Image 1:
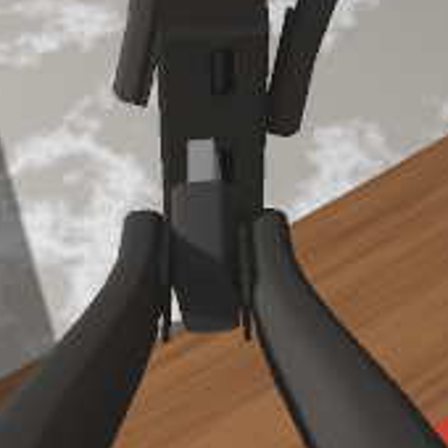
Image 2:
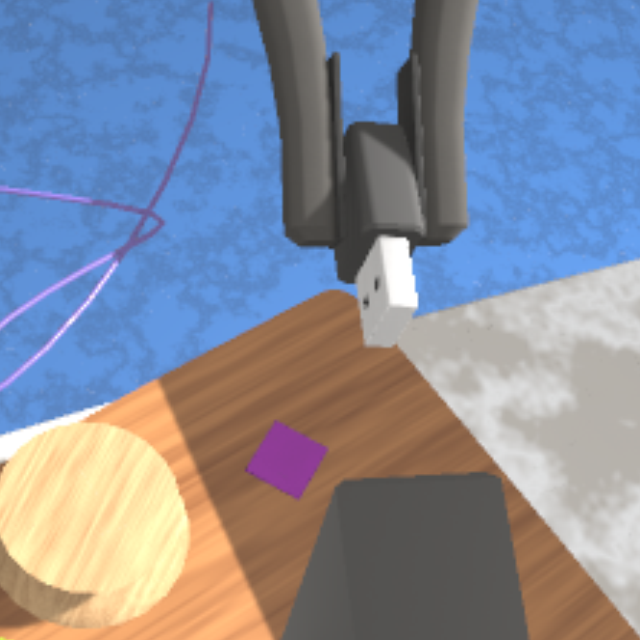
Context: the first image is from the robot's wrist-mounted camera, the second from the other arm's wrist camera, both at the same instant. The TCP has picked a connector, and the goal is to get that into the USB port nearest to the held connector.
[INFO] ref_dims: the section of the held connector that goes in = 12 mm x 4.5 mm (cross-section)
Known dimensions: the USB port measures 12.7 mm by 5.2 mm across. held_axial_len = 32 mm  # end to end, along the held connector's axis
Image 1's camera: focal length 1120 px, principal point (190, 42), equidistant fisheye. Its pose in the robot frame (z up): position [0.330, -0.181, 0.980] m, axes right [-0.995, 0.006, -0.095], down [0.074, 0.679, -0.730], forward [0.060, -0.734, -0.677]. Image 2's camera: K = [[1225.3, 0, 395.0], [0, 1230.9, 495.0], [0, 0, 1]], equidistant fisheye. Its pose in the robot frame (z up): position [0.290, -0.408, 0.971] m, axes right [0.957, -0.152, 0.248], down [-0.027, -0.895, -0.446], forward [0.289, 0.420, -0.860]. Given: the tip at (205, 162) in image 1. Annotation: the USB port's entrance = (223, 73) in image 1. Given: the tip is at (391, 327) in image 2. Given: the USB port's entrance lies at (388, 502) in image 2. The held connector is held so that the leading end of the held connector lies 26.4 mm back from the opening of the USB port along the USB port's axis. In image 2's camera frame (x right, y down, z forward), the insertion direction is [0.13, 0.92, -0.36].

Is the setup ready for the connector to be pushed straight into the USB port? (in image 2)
No. Roll the connector 8 deg clockwise, as seen from its tail end. Shift the connector 4 mm to the left. Then guide it straight in.
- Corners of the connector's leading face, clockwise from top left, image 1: (187, 140), (213, 137), (222, 184), (197, 187)
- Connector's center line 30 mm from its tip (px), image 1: (206, 294)
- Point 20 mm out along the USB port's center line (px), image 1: (225, 143)
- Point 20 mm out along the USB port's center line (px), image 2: (369, 372)
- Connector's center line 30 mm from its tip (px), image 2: (365, 162)
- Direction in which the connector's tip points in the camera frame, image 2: [0.13, 0.92, -0.36]
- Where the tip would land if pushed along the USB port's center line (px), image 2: (416, 496)
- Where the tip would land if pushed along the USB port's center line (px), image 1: (204, 67)
